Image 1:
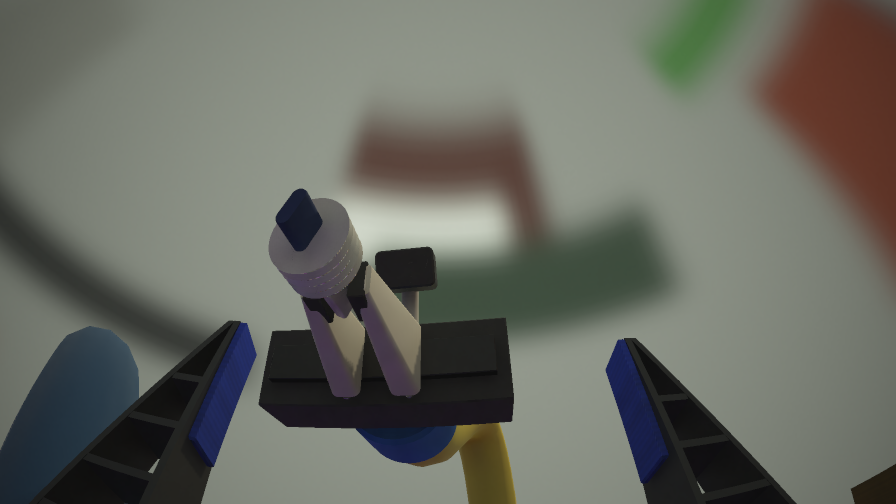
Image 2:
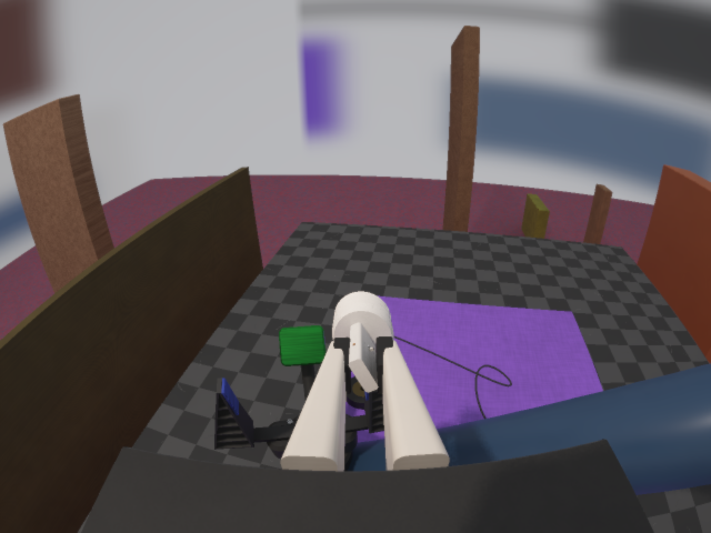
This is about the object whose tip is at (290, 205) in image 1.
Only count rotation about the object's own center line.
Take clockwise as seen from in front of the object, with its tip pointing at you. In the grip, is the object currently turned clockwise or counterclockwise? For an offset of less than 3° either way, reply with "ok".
Clockwise
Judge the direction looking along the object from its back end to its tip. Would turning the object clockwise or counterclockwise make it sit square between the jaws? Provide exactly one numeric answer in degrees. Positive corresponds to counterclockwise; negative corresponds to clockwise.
-26
